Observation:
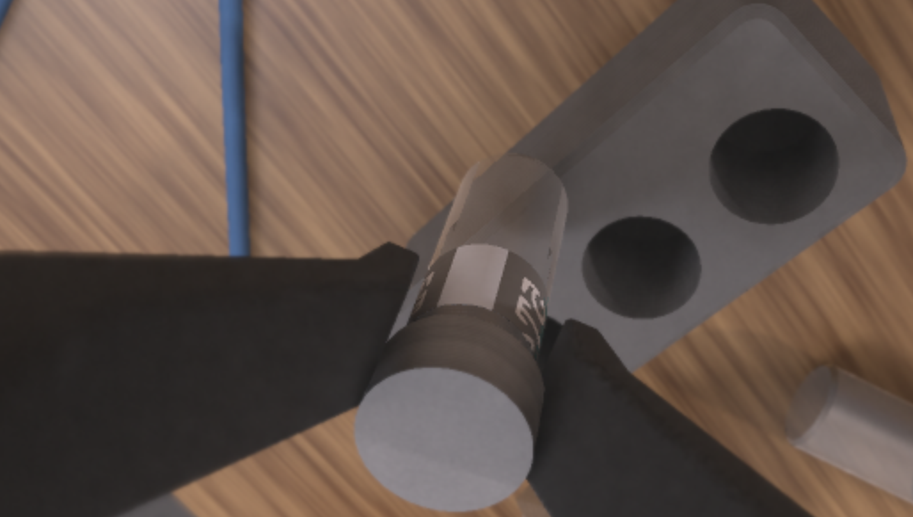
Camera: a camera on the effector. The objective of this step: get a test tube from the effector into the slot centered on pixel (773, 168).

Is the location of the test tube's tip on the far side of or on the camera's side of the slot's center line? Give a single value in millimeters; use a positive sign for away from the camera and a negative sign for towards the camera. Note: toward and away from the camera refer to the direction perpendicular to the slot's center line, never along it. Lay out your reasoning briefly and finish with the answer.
Leading end at (513, 200), slot at (773, 168)
Gap along the axis ≈ 2.7 mm
Pushed straight in, it lands at (515, 192)
Its miss has a component of 45.0 px away from the camera
Scale that way ≈ 6.1 px/mm
Offset = 45.0 / 6.1 = 7.4 mm
So: 7.4
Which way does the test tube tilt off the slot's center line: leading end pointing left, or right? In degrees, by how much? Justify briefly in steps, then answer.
Leading end at (513, 200)
50 mm back along its center line: (456, 397)
If it were straight, that would be at (456, 397)
The difference has a component of 0.0 px right
At about 8.62 px/mm, that's 0.0 / 8.62 = 0.0 mm
Its back end leans asin(0.0 / 50) = 0° that way
So: 0°
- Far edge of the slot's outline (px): (764, 224)
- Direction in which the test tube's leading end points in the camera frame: [0.15, -0.53, 0.84]
